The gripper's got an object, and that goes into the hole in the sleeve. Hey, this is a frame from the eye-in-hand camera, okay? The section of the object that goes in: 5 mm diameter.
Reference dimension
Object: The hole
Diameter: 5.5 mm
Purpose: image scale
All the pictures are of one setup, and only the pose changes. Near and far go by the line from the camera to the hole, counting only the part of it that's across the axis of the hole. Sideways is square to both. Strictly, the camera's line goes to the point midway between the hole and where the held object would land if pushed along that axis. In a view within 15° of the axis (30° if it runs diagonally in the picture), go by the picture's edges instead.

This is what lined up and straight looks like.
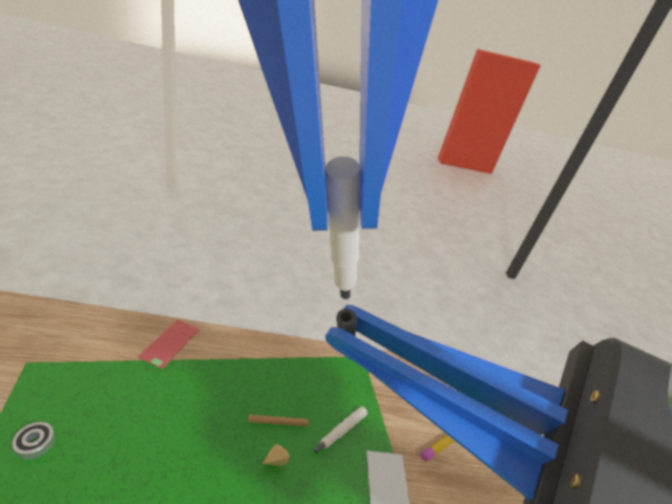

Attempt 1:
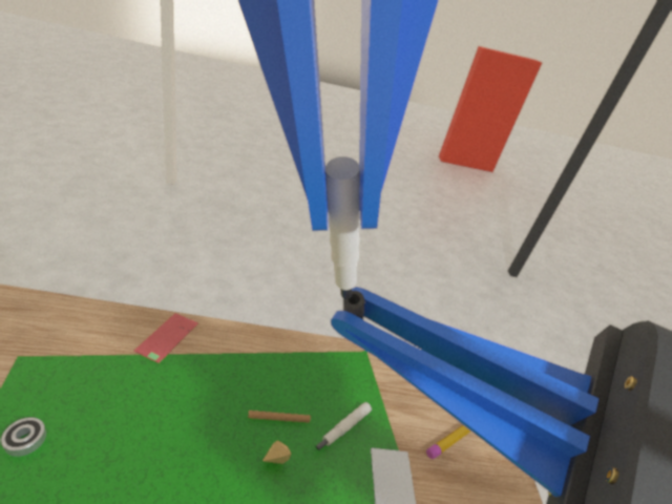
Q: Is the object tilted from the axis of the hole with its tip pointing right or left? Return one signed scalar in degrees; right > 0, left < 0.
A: 0
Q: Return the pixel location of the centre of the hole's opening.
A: [353, 299]
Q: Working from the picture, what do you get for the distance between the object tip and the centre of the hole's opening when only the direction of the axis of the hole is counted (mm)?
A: 2.3 mm

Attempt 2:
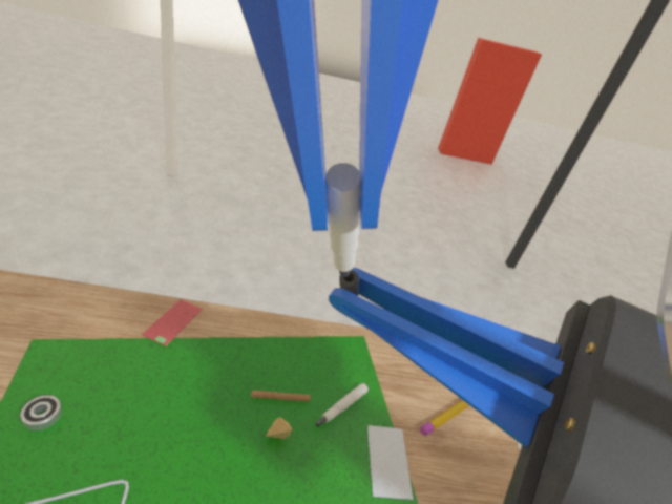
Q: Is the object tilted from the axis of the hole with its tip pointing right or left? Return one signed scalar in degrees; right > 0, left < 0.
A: 0
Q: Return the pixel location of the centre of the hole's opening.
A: [348, 277]
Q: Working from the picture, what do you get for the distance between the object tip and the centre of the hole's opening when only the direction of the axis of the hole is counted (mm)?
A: 15.3 mm

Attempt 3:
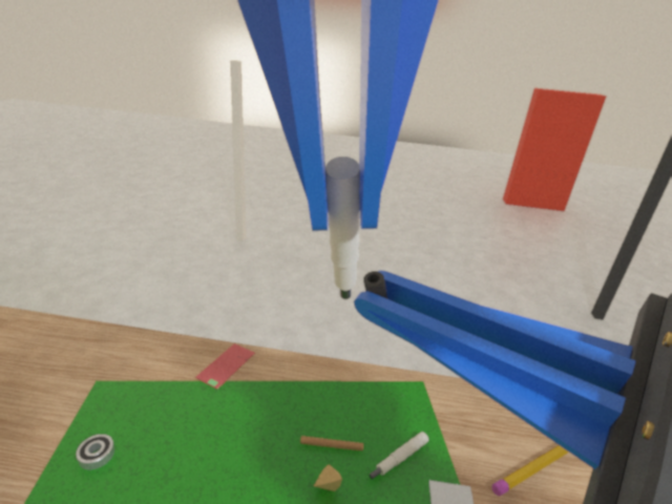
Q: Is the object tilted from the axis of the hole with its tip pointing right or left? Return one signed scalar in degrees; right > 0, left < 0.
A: -7
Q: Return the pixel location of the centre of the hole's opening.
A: [373, 278]
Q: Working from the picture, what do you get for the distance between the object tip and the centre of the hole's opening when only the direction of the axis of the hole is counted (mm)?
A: 2.7 mm

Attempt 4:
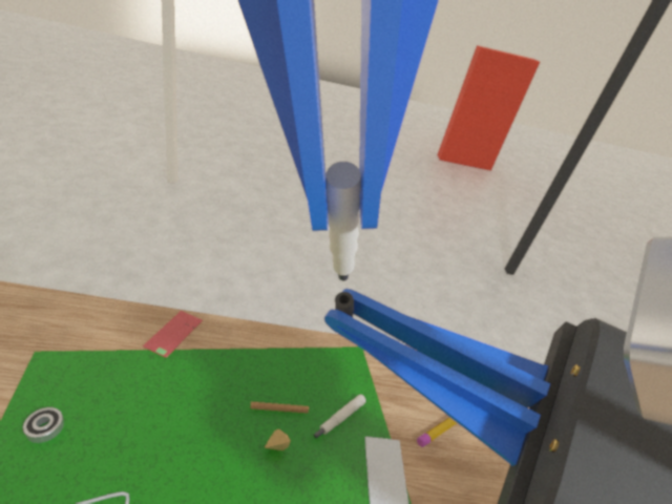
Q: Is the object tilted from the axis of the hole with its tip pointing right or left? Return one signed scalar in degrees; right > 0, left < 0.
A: -1
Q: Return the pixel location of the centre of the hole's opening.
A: [344, 299]
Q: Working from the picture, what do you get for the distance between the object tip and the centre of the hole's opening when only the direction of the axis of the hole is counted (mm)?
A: 27.2 mm

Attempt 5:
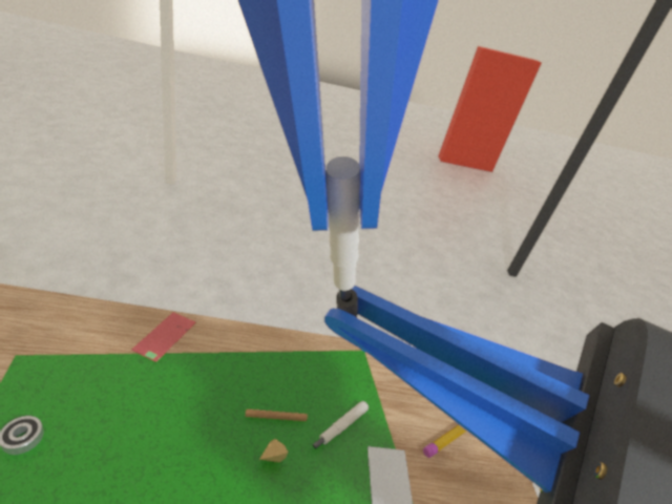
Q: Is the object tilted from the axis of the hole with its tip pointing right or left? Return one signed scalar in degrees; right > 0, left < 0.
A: 0
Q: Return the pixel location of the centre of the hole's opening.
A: [346, 296]
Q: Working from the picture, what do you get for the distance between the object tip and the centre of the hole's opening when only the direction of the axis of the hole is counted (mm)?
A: 2.4 mm

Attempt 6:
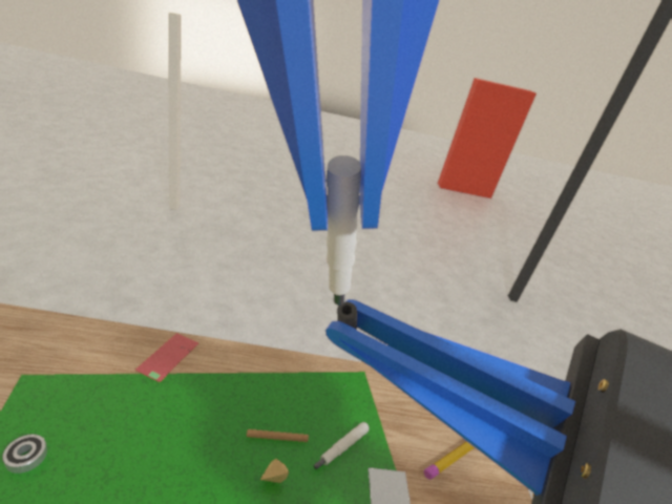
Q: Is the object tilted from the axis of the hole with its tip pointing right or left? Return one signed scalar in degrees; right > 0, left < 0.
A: -3
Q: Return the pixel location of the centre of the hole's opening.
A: [346, 309]
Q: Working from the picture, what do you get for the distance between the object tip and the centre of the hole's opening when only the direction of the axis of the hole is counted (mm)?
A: 15.7 mm

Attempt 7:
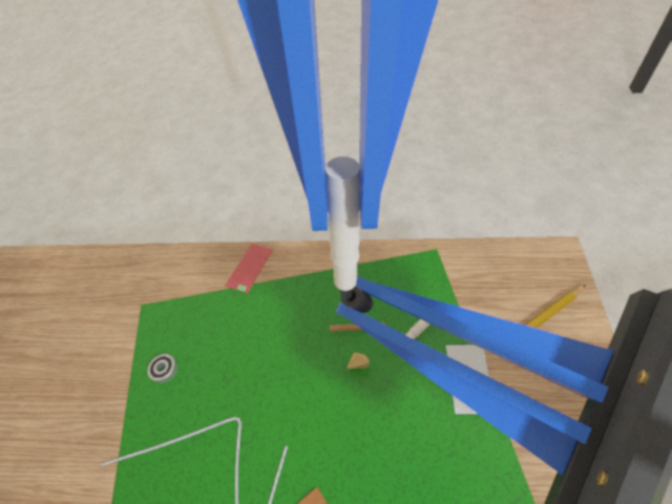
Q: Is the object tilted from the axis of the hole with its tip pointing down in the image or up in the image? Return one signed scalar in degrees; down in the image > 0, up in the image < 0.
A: 26
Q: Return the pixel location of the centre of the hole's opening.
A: [350, 295]
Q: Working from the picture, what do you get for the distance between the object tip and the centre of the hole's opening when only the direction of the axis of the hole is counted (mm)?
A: 2.8 mm
